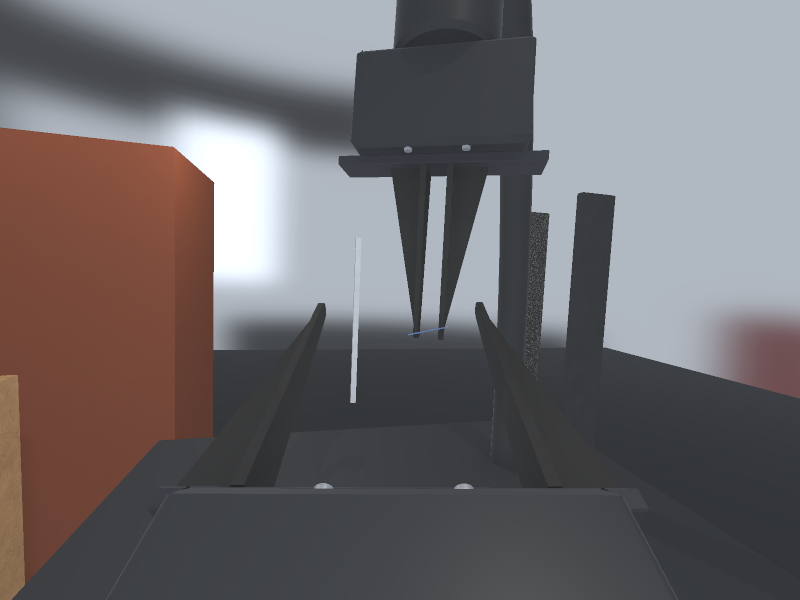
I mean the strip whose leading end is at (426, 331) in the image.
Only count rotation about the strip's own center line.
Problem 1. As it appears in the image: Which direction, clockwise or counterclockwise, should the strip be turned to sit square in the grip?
Clockwise
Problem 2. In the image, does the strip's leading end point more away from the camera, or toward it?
Toward
